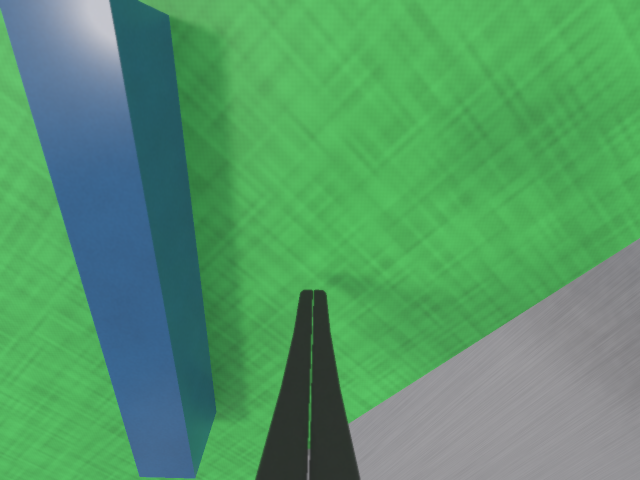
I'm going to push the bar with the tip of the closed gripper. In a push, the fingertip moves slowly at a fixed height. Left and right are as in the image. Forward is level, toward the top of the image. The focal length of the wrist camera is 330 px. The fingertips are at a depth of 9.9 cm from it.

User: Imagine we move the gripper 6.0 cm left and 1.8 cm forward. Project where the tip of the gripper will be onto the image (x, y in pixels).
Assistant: [96, 239]

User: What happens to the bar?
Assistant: It slides, and turns counterclockwise by about 20° (seen from above).

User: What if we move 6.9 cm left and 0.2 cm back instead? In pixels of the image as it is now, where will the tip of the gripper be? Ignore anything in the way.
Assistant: [83, 299]

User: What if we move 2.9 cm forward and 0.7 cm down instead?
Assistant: [312, 194]

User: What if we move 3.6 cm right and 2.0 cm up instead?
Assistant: [460, 341]

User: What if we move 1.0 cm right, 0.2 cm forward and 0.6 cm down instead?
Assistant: [344, 278]

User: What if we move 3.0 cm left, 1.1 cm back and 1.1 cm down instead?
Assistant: [228, 303]

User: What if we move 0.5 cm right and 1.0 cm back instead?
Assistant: [330, 322]
